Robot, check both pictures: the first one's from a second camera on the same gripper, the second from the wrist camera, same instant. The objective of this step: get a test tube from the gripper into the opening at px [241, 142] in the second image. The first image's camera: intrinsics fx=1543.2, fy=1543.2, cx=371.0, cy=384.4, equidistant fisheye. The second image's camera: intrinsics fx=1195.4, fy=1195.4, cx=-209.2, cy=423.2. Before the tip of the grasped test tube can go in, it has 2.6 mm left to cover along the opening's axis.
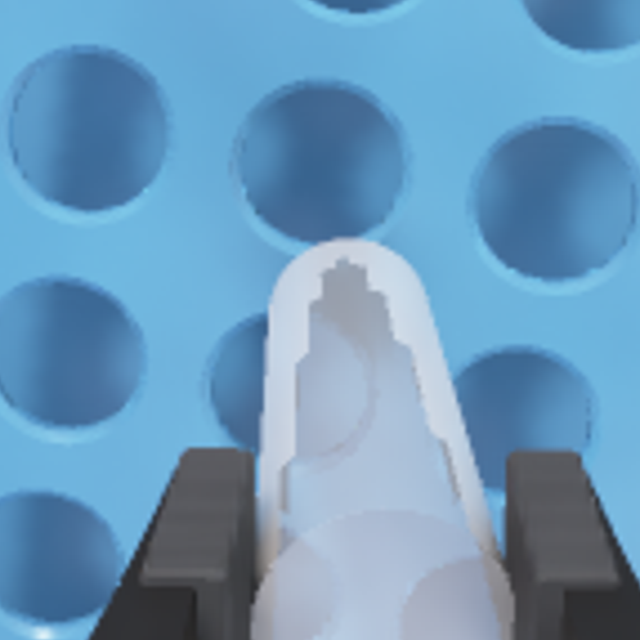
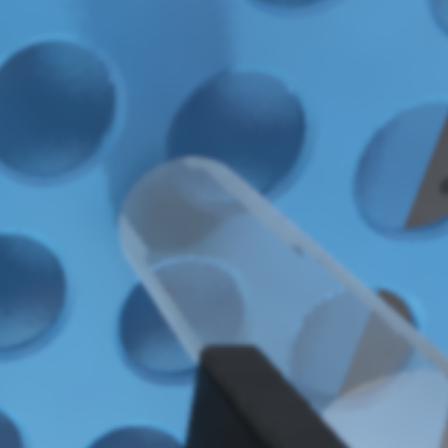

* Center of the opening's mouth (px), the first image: [288, 395]
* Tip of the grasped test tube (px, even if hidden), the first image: [348, 314]
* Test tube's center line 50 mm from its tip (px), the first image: [364, 449]
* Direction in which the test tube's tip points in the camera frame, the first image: [-0.05, -0.33, 0.94]
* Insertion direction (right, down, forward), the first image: [0.01, -0.31, 0.95]
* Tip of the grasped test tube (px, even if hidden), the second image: [182, 220]
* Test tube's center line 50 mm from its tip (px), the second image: [275, 327]
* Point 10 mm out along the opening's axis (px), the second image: [262, 156]
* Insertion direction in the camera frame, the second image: [0.00, -0.44, 0.90]
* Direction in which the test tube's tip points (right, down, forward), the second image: [0.05, -0.43, 0.90]
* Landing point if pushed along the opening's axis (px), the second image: [178, 215]
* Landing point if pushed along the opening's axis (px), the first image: [349, 309]

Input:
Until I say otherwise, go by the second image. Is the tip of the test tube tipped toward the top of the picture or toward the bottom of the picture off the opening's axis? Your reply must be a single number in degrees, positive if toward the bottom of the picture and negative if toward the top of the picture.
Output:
0.7

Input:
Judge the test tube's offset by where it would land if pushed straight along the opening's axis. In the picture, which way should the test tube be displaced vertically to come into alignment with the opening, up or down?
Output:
Up

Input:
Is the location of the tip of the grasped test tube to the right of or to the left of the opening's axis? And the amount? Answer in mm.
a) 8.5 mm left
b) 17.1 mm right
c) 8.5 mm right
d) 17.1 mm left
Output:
a

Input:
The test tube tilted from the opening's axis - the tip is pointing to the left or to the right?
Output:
Right

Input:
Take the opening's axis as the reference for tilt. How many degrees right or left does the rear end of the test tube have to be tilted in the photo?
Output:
3.1° right.
